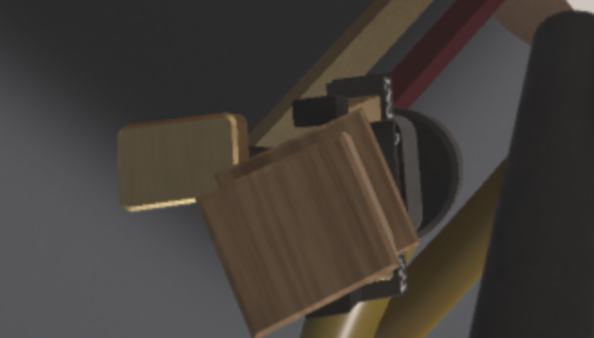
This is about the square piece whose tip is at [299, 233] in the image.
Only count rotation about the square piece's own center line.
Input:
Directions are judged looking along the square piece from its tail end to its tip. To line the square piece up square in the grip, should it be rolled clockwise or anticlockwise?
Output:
anticlockwise

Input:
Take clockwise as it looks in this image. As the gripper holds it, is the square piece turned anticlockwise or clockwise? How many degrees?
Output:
18° anticlockwise

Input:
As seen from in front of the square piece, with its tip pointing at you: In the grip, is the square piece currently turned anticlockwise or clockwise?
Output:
anticlockwise

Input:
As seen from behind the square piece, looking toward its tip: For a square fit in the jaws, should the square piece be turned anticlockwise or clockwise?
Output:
anticlockwise
